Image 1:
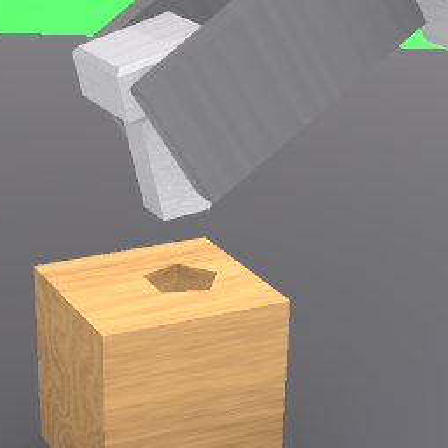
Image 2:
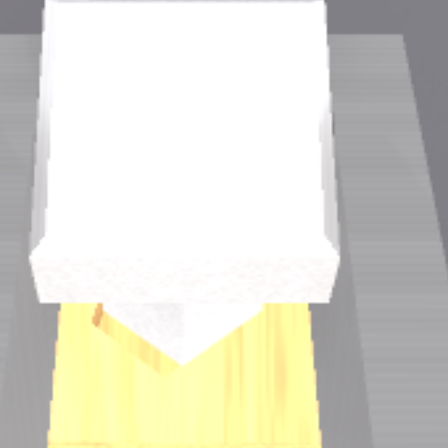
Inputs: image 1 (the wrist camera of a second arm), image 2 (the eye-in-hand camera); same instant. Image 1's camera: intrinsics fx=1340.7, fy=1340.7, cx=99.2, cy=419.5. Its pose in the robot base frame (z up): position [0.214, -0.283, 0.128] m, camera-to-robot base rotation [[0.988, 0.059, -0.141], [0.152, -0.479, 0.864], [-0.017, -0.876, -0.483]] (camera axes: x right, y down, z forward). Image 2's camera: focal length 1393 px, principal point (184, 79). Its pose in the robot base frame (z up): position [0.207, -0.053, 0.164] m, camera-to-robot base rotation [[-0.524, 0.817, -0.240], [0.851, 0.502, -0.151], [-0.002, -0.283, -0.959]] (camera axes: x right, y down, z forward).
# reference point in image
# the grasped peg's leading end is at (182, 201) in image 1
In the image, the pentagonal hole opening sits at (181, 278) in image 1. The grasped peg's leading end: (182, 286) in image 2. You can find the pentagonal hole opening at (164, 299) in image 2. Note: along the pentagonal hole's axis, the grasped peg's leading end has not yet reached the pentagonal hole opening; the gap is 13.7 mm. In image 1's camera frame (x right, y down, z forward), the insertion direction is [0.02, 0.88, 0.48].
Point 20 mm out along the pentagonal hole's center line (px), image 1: (183, 170)
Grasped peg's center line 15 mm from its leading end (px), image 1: (163, 121)
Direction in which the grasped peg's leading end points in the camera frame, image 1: [0.24, 0.81, 0.54]
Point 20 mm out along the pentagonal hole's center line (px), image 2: (160, 265)
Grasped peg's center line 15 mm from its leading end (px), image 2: (183, 209)
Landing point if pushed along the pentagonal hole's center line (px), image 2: (182, 307)
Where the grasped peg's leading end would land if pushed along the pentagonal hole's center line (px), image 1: (181, 274)
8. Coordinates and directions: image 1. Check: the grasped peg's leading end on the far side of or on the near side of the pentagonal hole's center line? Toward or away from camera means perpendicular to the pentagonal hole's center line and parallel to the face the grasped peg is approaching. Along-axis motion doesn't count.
Far side
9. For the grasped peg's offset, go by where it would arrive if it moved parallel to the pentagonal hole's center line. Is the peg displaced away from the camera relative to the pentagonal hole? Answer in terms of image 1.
Yes
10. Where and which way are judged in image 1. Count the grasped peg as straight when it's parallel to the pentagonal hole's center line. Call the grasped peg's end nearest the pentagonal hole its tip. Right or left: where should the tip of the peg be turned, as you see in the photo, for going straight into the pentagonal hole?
left
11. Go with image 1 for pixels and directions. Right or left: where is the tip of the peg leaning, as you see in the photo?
right
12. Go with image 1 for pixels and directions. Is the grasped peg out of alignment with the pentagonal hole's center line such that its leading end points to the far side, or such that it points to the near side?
Far side
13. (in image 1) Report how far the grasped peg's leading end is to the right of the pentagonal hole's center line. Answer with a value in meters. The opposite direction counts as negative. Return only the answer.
0.000
